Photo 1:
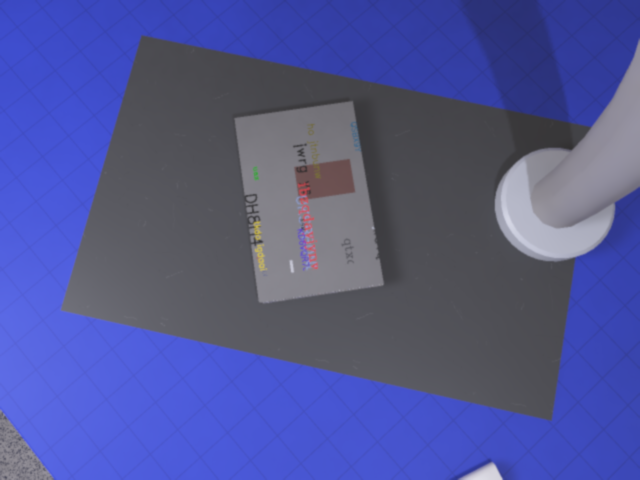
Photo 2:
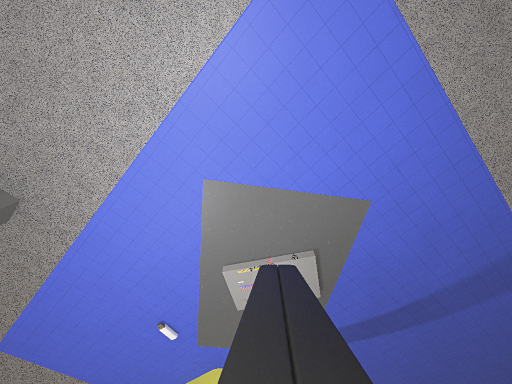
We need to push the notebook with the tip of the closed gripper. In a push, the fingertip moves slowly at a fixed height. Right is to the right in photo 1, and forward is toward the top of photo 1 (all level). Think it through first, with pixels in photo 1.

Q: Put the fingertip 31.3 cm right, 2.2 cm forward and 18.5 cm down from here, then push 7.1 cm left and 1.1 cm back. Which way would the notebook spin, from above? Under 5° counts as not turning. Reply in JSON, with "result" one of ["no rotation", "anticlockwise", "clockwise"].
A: Center of mass: (307, 200)
Path: (416, 181) to (329, 194)
Looking along the push, its line passes 0.2 cm right of the center of mass.
That leaves almost no lever to turn it.
Answer: {"result": "no rotation"}
